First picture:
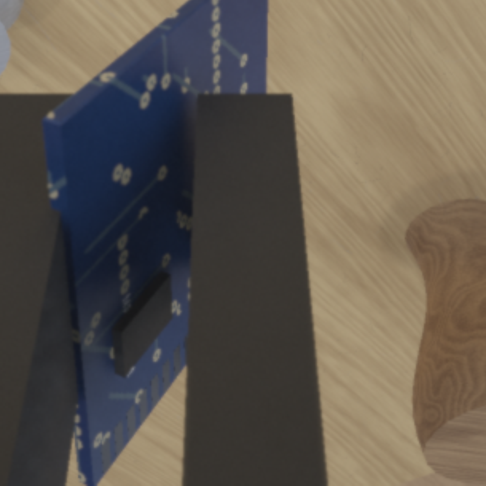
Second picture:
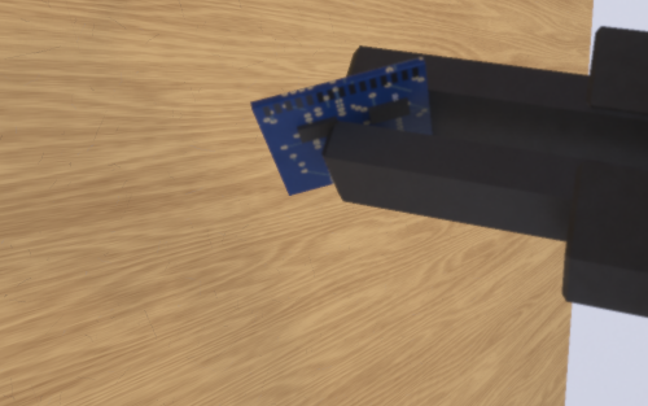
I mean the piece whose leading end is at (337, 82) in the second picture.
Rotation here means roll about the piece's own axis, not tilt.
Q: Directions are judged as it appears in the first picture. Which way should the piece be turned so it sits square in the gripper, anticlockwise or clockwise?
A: anticlockwise
